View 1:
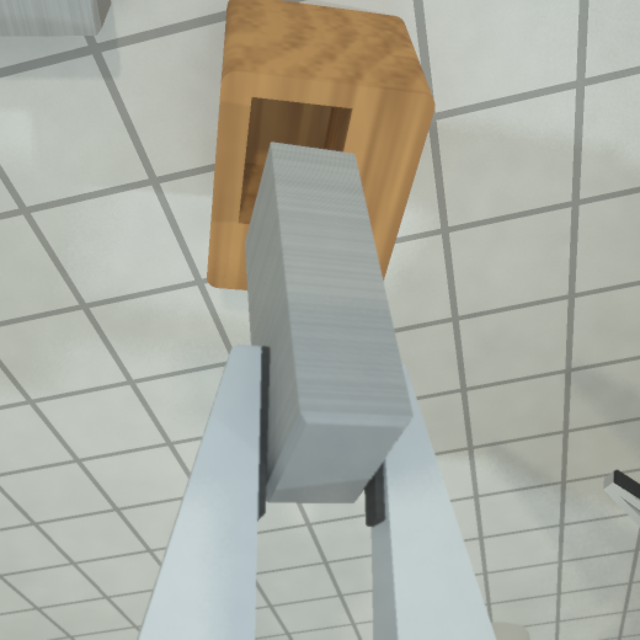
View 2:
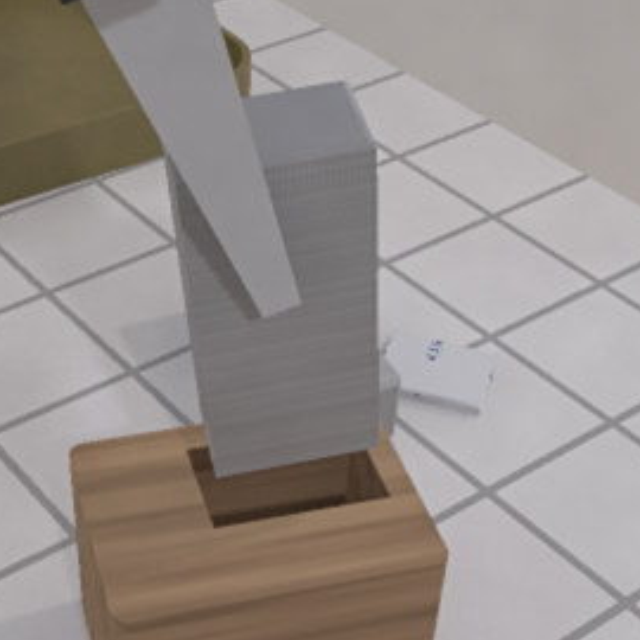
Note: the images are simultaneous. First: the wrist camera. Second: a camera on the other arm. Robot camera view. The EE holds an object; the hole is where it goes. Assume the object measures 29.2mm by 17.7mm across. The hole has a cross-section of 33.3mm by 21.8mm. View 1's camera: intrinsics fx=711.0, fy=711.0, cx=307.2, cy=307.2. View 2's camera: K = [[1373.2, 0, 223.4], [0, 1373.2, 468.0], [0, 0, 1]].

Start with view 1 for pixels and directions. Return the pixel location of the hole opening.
(292, 169)

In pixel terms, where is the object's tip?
(296, 197)

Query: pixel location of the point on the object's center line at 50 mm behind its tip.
(322, 390)

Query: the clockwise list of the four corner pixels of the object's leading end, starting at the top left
(274, 143), (346, 153), (314, 243), (250, 237)

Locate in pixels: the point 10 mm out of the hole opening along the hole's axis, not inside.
(293, 194)

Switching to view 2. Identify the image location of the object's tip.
(288, 431)

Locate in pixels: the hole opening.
(286, 473)

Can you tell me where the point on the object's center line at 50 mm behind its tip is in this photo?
(270, 206)

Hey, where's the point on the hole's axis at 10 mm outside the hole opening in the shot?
(288, 432)

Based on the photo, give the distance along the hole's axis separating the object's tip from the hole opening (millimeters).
10.8 mm

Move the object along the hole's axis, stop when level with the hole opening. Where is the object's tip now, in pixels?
(285, 475)

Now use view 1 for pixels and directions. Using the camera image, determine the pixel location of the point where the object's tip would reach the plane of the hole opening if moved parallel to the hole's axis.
(294, 170)

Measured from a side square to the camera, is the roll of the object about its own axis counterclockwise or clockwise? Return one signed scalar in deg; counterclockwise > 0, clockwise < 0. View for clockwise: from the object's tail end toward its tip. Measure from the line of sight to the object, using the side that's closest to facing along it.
-19

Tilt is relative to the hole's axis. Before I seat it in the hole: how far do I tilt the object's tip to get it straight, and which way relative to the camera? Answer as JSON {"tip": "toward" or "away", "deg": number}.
{"tip": "away", "deg": 7}

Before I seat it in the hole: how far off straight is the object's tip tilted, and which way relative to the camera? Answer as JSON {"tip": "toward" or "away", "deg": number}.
{"tip": "toward", "deg": 7}

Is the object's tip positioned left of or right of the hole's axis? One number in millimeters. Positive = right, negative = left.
0.5

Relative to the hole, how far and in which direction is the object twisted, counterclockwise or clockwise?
It's twisted 5° clockwise.

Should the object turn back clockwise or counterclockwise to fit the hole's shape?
counterclockwise

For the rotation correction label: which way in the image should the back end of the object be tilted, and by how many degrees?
Left, 2°

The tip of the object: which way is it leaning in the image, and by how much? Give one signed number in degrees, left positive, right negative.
2°

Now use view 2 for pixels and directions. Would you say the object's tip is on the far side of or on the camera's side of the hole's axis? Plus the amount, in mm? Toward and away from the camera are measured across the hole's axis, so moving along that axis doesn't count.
Camera's side, 0.6 mm

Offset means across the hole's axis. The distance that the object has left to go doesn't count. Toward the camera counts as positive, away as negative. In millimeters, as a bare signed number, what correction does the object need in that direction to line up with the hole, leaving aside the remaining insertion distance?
-0.6

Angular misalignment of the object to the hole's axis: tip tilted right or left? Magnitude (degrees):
Right, 5°

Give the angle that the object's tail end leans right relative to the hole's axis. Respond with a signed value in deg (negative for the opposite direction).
-5
